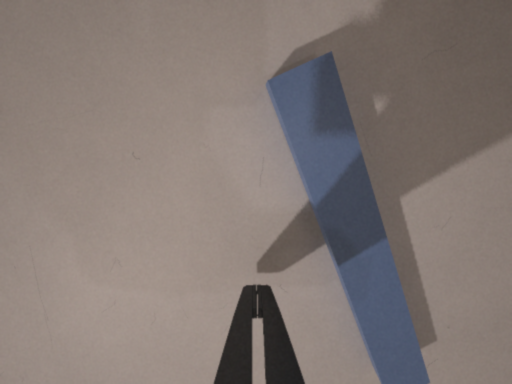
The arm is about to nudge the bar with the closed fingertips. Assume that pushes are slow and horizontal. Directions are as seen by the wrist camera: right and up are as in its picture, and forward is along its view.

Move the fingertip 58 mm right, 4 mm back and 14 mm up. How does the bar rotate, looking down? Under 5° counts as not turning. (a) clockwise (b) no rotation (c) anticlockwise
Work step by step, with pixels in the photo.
The push goes from [256, 288] to [381, 262].
In the photo, it goes mostly right.
The center of mass is at [357, 252].
The push's line passes below the center of mass.
Pushing right, below the center of mass, turns it counterclockwise.
Answer: c

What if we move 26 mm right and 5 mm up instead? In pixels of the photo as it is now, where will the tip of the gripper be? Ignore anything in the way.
[310, 277]
